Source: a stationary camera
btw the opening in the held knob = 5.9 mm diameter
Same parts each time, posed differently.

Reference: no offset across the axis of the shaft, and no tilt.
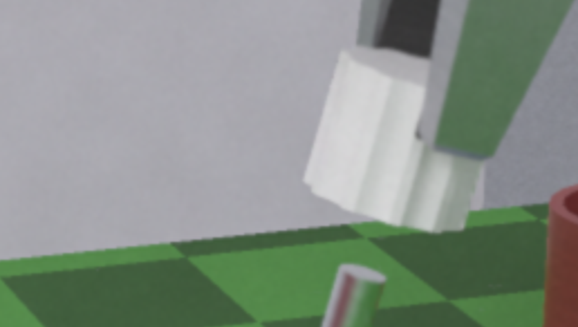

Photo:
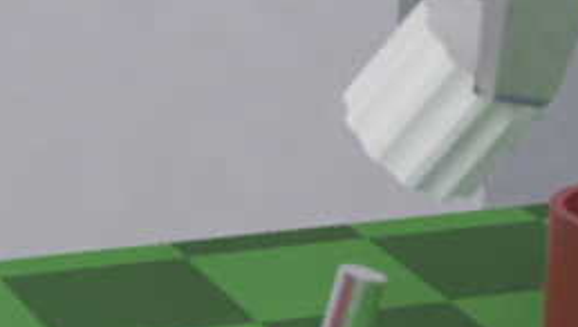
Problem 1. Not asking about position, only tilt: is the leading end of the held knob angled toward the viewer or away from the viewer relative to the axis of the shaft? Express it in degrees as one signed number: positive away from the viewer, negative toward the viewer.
19
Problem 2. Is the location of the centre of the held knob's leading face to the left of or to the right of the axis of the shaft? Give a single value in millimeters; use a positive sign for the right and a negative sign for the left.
0.9
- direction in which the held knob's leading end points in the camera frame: [-0.50, 0.67, 0.54]

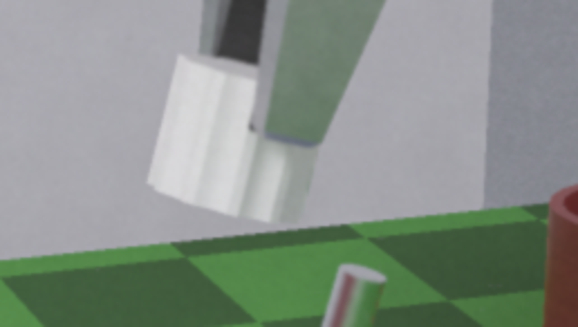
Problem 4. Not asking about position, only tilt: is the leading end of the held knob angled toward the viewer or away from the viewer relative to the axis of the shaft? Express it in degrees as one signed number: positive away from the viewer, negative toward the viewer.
-5
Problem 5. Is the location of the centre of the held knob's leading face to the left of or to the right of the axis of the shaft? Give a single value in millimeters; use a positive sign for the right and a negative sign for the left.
-18.0
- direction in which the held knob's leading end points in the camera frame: [-0.23, 0.96, 0.13]

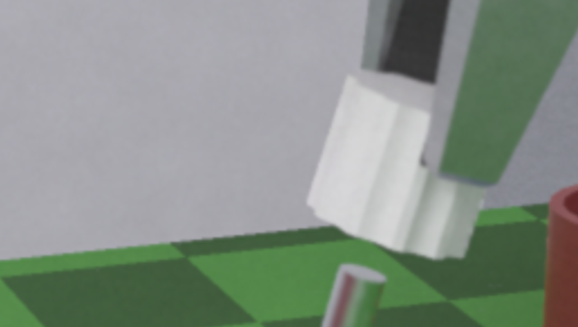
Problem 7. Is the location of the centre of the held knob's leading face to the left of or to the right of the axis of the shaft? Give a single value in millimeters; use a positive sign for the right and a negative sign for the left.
1.0
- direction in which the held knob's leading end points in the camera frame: [-0.28, 0.93, 0.22]

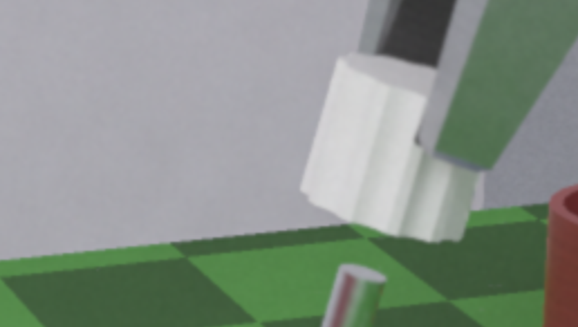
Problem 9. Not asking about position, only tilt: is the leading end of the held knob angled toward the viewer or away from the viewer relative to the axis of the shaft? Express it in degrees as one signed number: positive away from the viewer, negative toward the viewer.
0
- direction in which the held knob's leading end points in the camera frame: [-0.25, 0.94, 0.22]

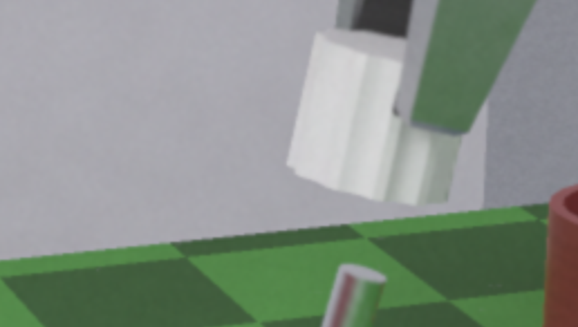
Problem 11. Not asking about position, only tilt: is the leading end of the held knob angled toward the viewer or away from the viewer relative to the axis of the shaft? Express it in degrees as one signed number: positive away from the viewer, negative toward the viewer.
-1
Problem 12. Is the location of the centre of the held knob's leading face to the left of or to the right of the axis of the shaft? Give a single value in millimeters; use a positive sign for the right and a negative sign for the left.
-2.5
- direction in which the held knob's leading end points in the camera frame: [-0.19, 0.96, 0.20]

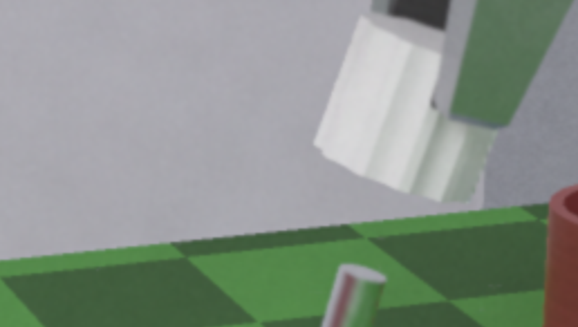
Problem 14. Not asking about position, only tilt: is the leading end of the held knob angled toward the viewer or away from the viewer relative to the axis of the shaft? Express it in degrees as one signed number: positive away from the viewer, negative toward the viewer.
-1
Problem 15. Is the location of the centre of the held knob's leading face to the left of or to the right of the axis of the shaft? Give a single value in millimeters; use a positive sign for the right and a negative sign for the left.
-0.1
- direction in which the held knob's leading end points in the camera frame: [-0.31, 0.93, 0.21]

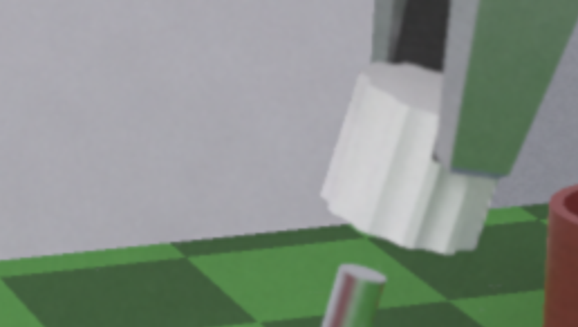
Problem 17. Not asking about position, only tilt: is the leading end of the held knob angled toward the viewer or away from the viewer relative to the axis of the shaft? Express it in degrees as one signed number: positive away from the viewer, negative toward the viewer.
5
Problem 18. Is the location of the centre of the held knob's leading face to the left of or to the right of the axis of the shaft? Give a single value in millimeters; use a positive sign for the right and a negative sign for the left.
2.2
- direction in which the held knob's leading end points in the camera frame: [-0.26, 0.91, 0.31]
